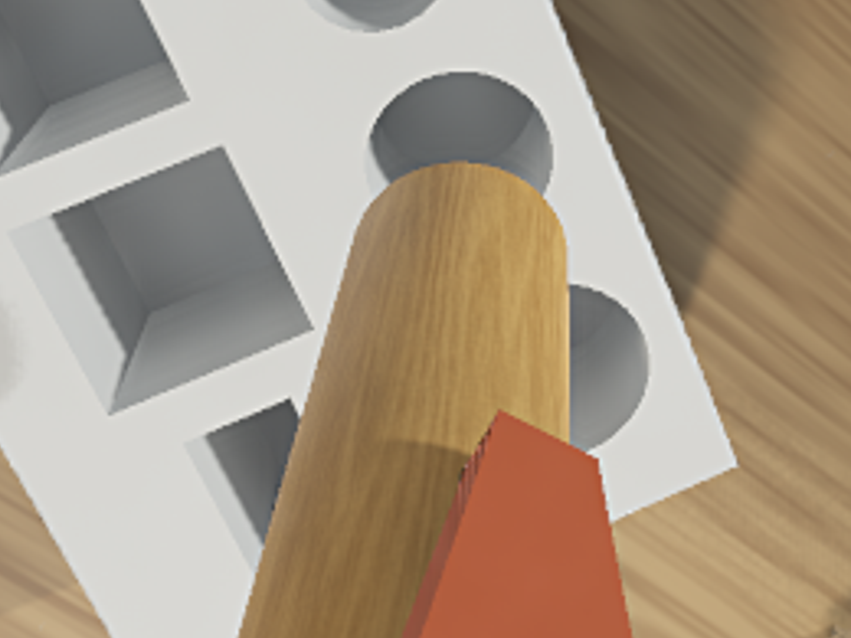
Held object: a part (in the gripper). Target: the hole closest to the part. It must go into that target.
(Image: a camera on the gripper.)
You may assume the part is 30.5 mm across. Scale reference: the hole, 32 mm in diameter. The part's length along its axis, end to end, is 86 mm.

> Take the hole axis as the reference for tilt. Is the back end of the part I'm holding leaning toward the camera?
No.
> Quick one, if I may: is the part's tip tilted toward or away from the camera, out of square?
Toward
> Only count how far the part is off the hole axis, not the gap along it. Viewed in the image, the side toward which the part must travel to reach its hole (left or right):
Right
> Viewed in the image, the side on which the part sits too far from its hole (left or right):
Left
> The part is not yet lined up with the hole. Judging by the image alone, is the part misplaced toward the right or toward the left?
Toward the left
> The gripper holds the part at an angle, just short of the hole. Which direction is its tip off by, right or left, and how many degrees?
Right, 5.9 degrees
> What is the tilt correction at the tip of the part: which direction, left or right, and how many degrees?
Left, 5.9°
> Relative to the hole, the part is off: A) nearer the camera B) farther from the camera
A
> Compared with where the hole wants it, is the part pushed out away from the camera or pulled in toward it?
Pulled in
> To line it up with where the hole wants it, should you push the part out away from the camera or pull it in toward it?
Push out
